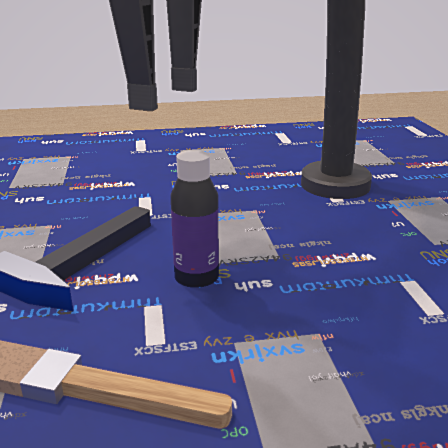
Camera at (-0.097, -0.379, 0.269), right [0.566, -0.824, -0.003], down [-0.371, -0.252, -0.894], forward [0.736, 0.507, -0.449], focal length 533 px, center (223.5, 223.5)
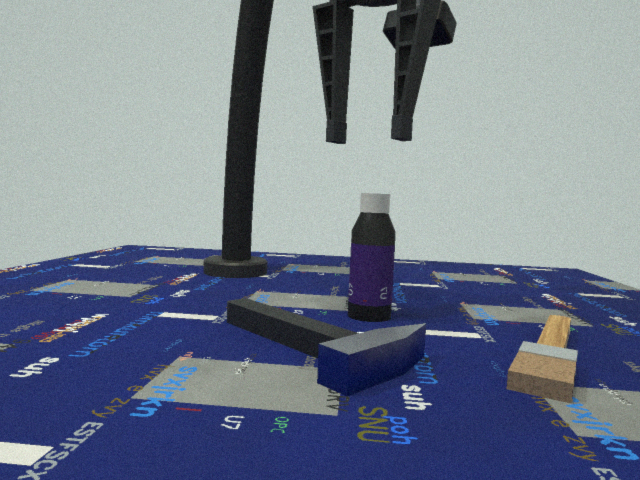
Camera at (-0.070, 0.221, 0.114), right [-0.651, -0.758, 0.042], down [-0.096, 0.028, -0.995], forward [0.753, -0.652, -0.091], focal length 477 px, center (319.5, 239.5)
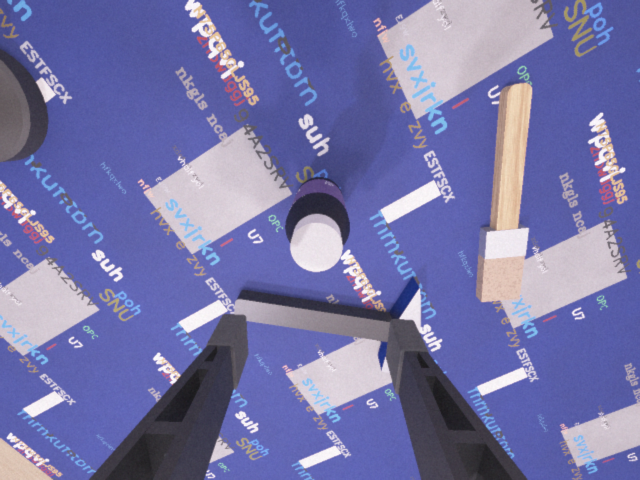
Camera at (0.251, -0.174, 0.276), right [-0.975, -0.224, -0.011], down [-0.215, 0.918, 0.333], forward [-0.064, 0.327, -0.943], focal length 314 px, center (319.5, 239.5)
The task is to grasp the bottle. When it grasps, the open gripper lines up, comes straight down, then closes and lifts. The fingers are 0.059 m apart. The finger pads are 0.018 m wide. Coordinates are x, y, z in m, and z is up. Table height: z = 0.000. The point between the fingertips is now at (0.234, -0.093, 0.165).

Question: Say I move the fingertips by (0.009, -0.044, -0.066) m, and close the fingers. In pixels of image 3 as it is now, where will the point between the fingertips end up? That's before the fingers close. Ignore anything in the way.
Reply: (321, 198)

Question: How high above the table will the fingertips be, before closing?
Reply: 0.099 m

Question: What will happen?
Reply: A finger catches its edge, and pushes it aside.

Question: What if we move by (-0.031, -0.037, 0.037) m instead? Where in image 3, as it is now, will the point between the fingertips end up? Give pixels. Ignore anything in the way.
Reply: (453, 333)

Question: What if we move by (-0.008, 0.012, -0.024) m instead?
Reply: (329, 329)
